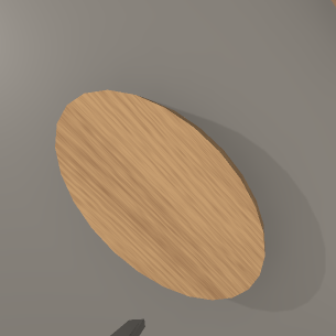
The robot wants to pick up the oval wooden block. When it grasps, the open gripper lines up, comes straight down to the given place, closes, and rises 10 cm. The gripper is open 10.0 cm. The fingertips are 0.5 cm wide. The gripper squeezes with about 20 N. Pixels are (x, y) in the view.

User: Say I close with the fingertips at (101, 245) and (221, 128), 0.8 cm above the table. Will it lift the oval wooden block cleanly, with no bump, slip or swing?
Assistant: Yes
